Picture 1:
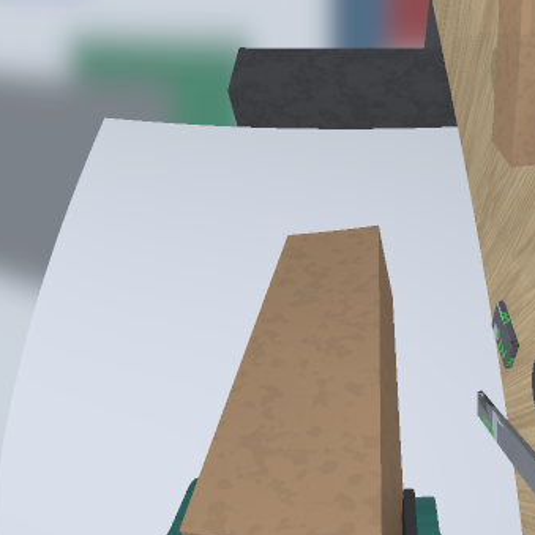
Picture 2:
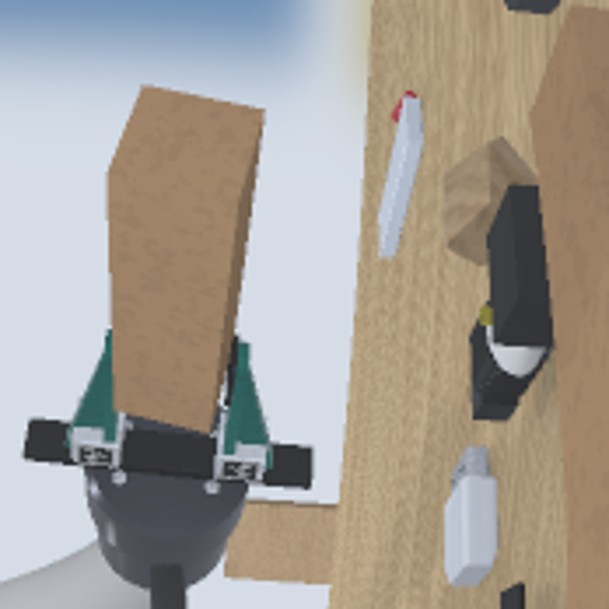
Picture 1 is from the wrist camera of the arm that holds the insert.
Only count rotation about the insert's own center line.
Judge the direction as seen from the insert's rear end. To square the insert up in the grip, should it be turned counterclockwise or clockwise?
Clockwise

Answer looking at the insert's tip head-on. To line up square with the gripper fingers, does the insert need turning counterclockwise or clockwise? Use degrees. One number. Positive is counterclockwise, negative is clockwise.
+9.1

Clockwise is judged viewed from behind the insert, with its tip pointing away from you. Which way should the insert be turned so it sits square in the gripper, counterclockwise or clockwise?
Clockwise
